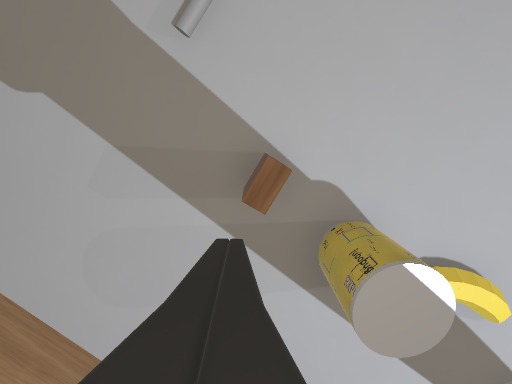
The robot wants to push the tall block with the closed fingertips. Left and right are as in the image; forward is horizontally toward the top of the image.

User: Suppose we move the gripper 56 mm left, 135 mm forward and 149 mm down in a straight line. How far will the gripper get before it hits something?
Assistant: All the way
